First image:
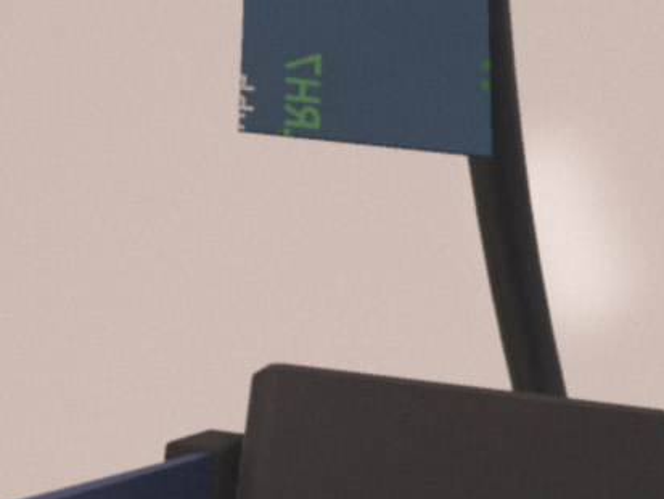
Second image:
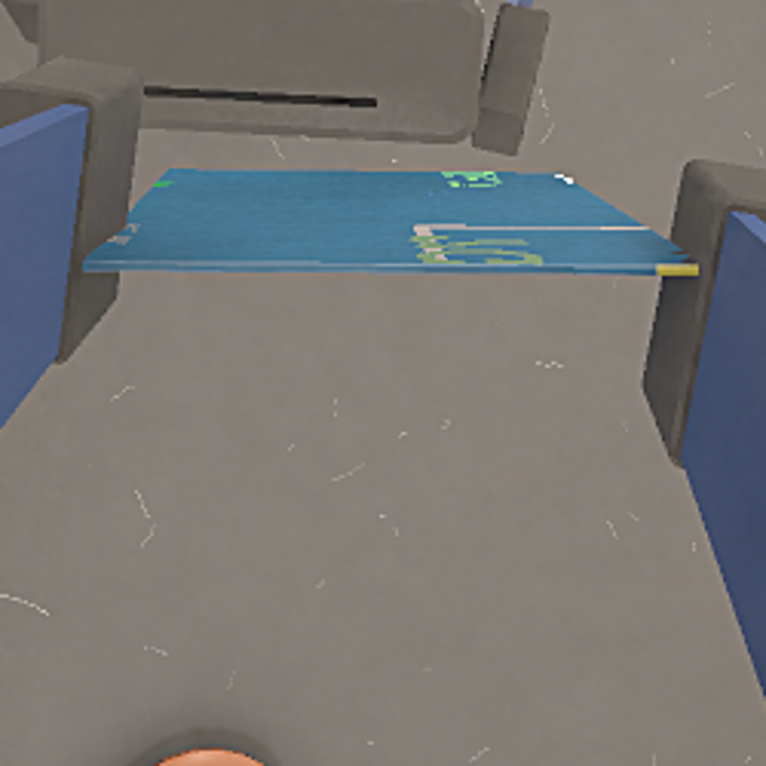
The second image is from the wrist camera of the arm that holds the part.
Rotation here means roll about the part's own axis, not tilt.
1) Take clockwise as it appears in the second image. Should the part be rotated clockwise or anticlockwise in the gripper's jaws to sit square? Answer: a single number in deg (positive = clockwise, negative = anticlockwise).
8
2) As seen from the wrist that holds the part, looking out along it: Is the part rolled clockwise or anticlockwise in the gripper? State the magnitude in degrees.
8° anticlockwise
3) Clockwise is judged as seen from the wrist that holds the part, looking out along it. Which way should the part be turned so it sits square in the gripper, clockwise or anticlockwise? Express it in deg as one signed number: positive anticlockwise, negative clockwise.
-8
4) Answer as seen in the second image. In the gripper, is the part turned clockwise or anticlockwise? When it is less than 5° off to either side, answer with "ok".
Anticlockwise
